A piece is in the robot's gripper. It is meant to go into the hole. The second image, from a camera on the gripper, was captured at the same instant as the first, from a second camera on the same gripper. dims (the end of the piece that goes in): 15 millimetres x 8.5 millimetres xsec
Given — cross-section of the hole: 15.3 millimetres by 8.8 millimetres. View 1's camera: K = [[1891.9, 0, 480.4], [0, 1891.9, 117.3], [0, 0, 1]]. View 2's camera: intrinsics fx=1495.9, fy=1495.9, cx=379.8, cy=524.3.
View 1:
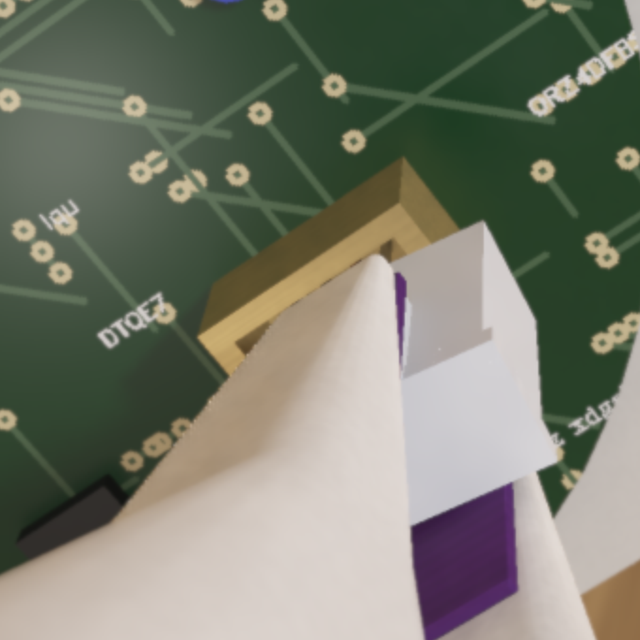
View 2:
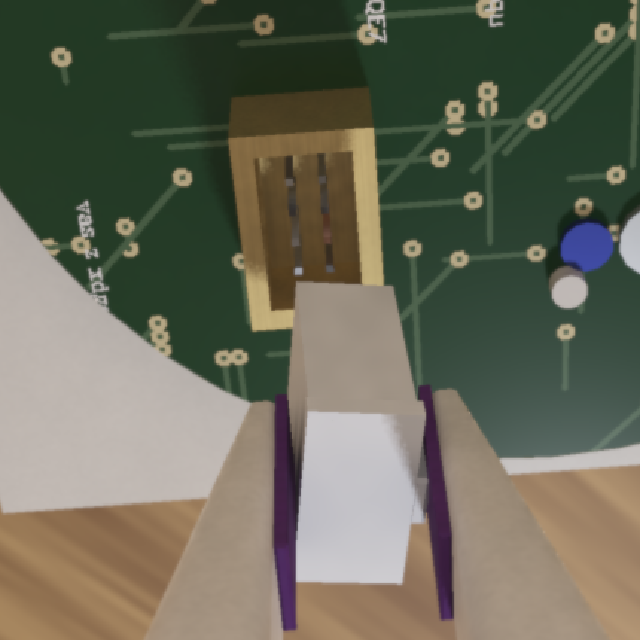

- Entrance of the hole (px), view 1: [347, 332]
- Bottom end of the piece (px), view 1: [415, 311]
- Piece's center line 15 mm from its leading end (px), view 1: [407, 403]
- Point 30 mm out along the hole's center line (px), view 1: [319, 545]
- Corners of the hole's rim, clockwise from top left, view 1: [233, 342], [393, 237], [460, 322], [302, 424]
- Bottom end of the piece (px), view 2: [337, 356]
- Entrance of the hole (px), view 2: [310, 233]
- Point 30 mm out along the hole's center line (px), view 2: [315, 408]
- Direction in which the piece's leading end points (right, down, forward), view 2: [-0.09, -0.60, 0.79]
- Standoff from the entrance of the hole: 8.8 mm
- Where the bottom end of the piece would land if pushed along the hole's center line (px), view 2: [334, 309]
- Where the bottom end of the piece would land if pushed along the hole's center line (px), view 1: [418, 261]
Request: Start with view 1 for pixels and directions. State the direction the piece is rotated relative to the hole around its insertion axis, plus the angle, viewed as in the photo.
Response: clockwise, 9°
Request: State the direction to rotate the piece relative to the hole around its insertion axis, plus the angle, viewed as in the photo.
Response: counterclockwise, 9°
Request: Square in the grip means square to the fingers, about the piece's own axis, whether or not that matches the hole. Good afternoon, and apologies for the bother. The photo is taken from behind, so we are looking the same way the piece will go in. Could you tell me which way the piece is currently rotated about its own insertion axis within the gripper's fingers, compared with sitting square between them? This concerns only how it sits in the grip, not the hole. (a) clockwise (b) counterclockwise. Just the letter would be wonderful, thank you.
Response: a
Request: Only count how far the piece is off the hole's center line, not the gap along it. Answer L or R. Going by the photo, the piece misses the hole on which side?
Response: R
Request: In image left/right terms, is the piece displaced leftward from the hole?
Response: No
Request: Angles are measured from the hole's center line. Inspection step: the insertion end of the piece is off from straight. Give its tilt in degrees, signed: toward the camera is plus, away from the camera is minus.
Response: -2°
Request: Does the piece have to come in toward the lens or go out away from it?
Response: out
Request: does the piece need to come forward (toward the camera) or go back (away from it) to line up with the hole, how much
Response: back, 6.5 mm
